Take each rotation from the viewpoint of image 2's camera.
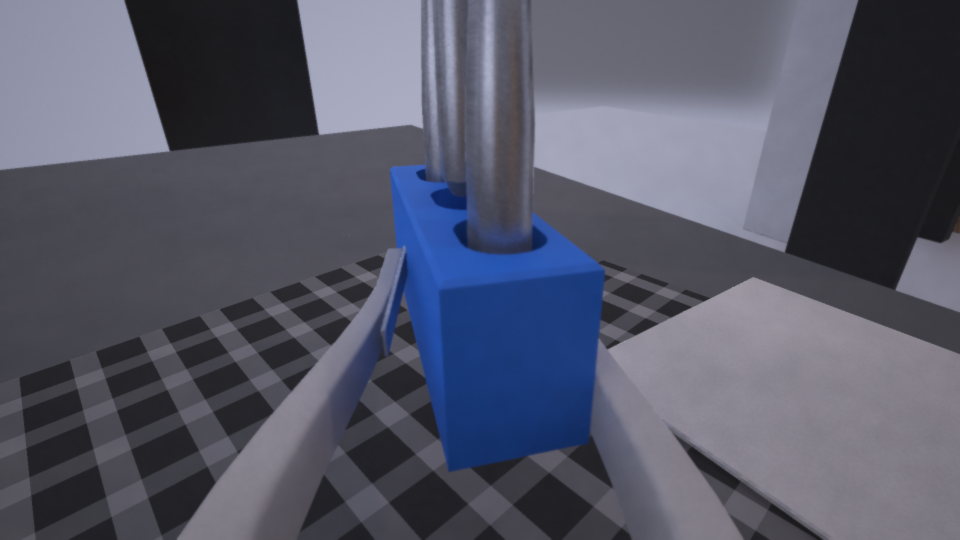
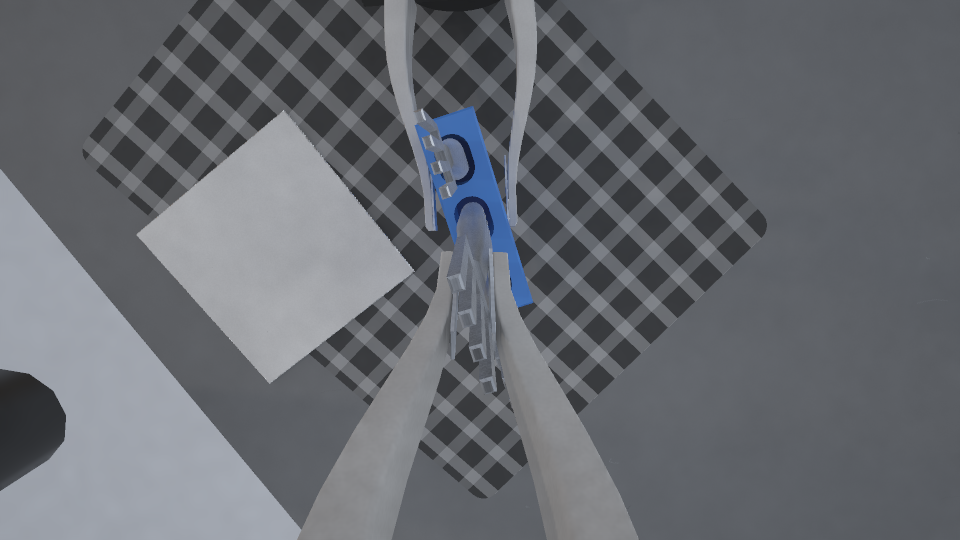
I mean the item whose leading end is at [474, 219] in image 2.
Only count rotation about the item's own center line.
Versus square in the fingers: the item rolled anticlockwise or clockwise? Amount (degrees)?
anticlockwise, 18 degrees
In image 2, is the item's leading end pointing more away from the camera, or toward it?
away
